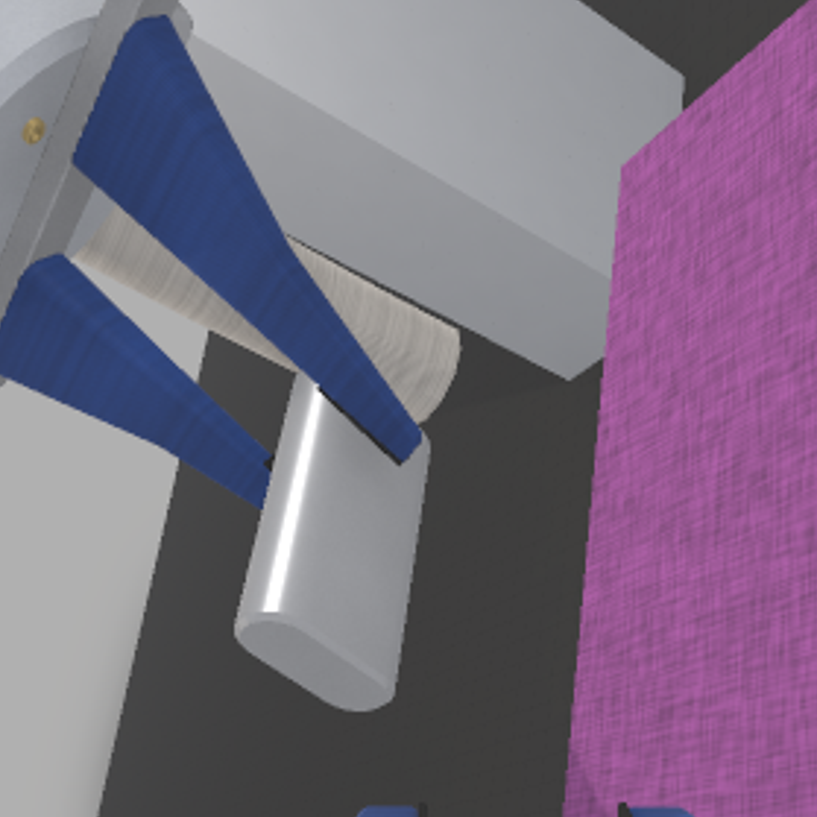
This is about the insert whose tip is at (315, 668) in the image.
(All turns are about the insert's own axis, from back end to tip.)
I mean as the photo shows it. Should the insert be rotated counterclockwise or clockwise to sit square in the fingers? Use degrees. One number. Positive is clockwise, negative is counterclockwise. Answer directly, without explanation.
-16

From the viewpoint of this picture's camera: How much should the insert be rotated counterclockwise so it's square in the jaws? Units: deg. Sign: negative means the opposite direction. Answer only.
+16

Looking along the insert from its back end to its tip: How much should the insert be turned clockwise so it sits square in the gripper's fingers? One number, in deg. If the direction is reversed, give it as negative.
+16

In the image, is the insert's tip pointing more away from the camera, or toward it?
Toward
